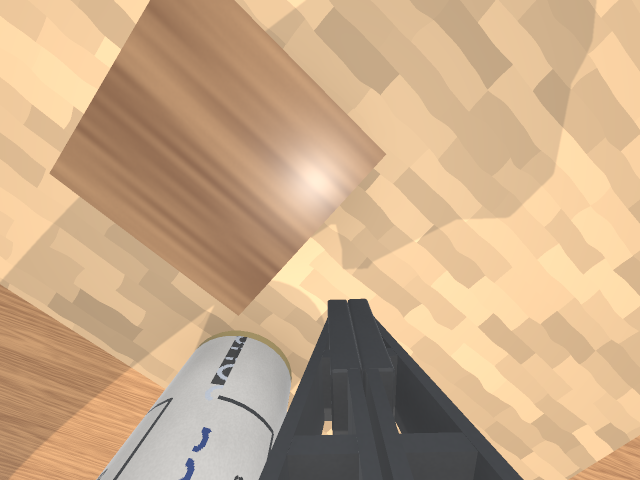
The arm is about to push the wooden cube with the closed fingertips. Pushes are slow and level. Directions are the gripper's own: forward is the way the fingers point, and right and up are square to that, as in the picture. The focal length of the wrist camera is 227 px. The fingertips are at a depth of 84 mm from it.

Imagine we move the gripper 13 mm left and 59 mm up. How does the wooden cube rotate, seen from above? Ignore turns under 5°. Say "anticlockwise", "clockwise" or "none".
anticlockwise
